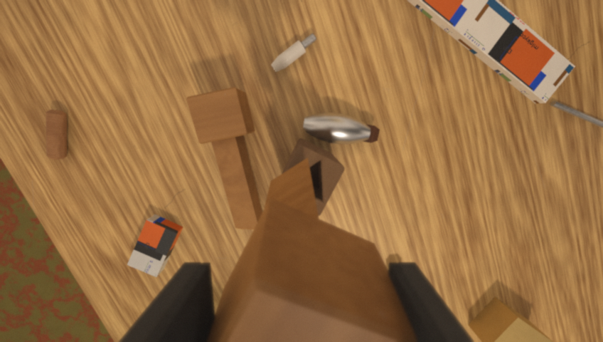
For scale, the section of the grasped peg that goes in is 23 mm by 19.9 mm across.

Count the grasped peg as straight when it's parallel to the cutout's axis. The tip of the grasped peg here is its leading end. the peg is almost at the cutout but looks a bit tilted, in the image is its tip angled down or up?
its tip is angled up.

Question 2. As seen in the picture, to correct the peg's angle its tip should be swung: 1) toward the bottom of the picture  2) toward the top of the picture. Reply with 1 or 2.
1

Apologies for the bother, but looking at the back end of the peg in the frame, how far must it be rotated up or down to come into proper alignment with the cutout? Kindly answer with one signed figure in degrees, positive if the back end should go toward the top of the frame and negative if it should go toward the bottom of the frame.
+8°

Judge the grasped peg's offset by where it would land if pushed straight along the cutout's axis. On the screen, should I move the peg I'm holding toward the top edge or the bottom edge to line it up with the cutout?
bottom

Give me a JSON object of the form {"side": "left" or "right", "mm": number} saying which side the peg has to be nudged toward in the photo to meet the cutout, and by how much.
{"side": "right", "mm": 7.6}

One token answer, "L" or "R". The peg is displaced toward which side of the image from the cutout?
L

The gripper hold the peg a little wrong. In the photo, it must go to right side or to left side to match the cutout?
Right side
